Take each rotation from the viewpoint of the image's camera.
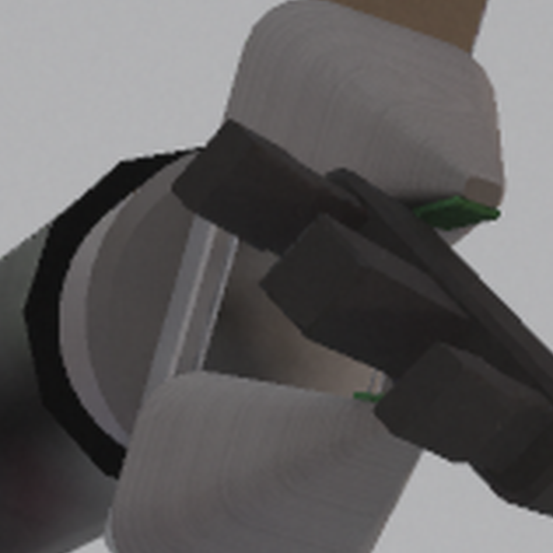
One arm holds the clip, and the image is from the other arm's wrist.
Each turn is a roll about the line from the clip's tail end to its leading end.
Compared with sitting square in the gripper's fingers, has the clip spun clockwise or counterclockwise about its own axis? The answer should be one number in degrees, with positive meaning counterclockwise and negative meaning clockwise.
-29
